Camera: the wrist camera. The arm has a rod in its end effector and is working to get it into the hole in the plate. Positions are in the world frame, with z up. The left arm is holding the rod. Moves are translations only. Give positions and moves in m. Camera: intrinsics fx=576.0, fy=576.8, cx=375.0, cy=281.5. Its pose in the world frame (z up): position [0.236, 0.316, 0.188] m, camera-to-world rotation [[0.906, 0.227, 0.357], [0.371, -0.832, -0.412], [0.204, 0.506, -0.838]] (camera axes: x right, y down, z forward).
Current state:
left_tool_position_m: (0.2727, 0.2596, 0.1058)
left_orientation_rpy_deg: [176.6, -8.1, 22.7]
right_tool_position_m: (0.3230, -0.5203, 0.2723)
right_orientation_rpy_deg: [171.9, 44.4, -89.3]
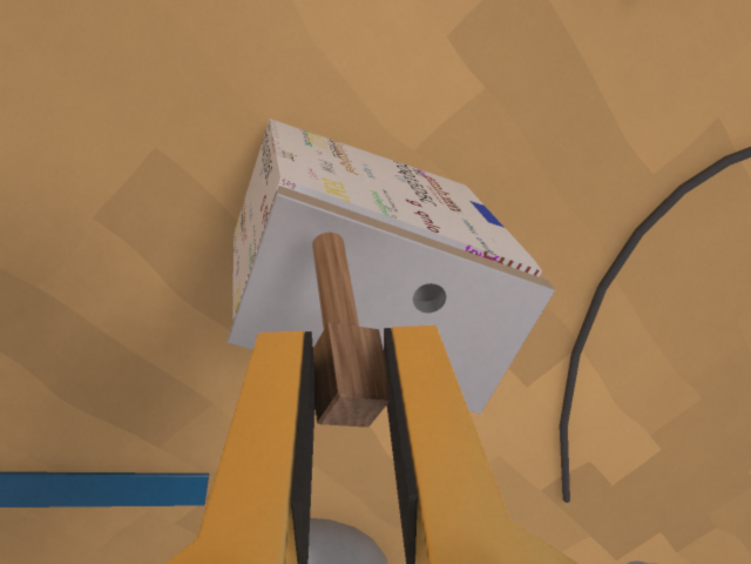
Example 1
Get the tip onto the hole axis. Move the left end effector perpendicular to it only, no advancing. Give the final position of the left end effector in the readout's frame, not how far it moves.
(0.3028, 0.2497, 0.1105)
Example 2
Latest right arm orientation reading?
[171.9, 44.4, -89.3]
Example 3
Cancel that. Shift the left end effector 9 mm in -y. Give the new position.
(0.2727, 0.2506, 0.1058)
